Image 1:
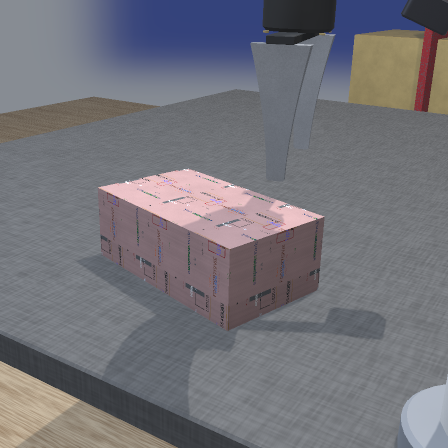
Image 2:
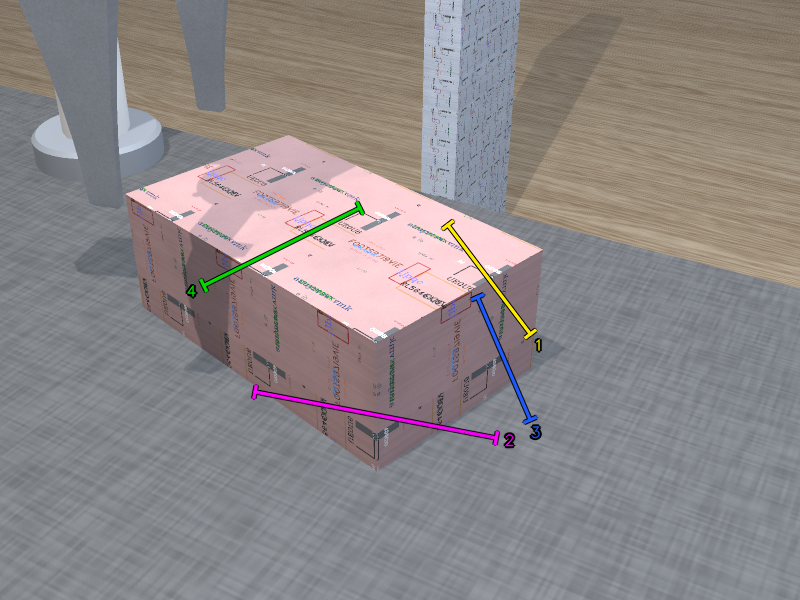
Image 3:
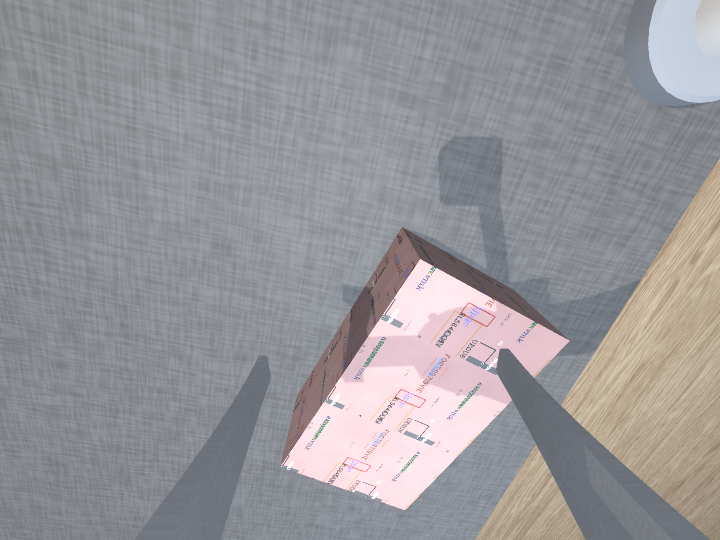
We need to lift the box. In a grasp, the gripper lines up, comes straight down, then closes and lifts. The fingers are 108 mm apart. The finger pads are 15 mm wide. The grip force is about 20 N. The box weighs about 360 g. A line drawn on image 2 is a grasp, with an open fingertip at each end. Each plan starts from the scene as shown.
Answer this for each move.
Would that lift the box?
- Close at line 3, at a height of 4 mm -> No
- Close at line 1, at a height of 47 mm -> No
